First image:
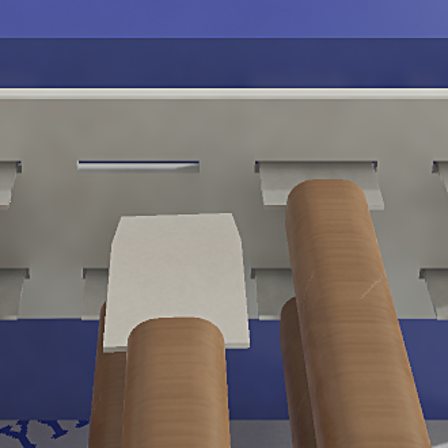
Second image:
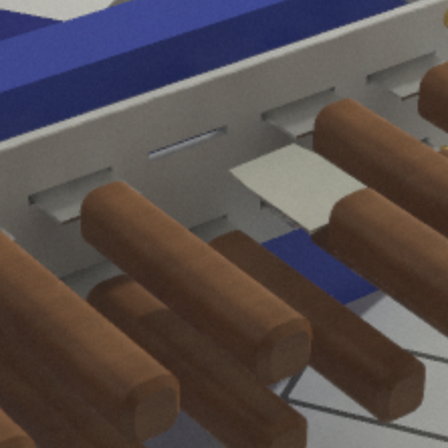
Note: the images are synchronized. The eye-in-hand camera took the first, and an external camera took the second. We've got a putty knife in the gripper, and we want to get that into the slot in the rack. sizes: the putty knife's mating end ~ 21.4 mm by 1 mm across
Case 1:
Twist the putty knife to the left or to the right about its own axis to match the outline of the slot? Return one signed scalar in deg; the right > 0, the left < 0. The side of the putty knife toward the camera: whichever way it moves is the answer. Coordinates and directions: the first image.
2

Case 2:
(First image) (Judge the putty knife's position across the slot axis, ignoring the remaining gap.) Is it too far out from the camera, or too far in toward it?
Too far in toward the camera, 3.2 mm.

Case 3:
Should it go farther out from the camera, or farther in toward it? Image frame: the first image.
Farther out from the camera, 3.2 mm.
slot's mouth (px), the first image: (138, 167)
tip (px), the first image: (176, 216)
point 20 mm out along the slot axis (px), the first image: (134, 230)
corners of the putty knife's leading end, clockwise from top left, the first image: (123, 216), (229, 213), (229, 215), (123, 219)
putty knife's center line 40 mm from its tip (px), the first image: (176, 384)
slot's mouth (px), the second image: (188, 143)
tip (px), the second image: (261, 157)
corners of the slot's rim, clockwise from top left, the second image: (148, 152), (227, 124), (227, 134), (149, 162)
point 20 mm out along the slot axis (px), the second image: (237, 178)
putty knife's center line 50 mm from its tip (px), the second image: (397, 250)
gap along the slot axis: 19.8 mm
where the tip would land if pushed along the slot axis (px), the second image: (212, 124)
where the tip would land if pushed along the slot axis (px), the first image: (176, 153)
